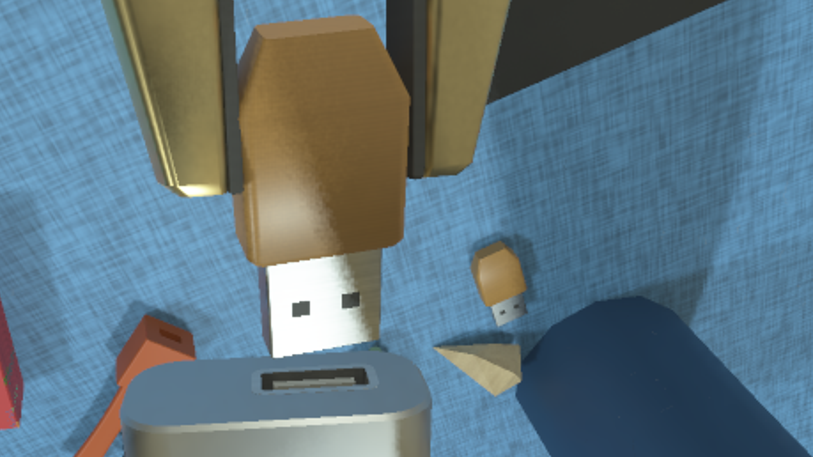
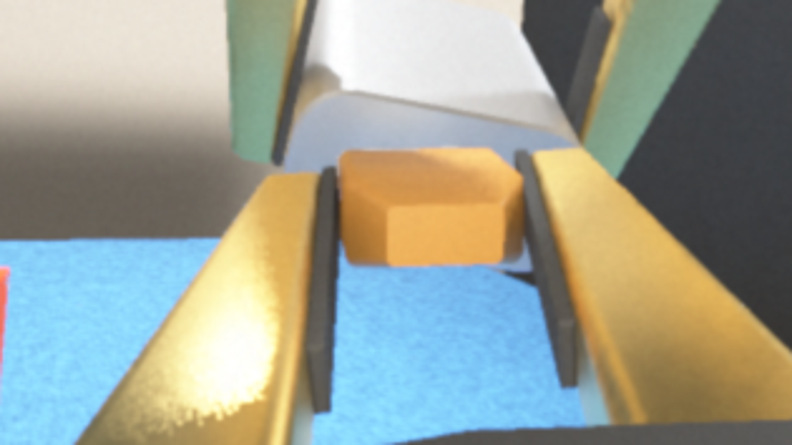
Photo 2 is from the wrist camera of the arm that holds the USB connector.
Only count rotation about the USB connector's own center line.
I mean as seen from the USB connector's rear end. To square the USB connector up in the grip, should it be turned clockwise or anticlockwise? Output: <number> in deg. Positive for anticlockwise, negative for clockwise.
5

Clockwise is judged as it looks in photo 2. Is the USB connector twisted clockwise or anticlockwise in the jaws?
clockwise

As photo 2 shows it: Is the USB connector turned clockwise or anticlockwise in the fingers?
clockwise

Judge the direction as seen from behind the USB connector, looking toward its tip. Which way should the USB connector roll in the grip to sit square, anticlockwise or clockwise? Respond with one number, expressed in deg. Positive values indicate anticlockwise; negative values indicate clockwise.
5
